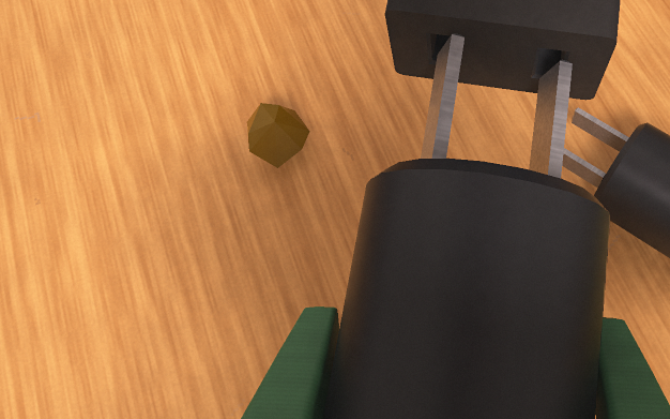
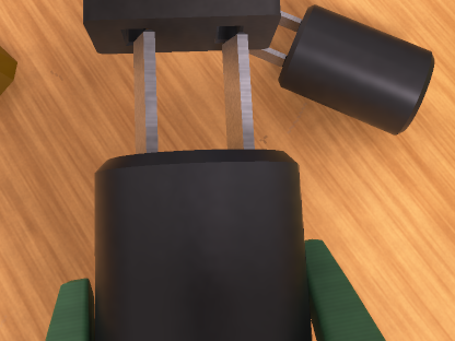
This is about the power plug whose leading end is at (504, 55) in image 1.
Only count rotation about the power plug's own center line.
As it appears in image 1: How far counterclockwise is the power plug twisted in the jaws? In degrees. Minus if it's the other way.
-16
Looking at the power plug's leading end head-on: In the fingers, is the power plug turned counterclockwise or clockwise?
counterclockwise
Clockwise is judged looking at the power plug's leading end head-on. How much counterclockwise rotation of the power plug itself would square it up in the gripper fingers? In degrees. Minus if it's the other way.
-16
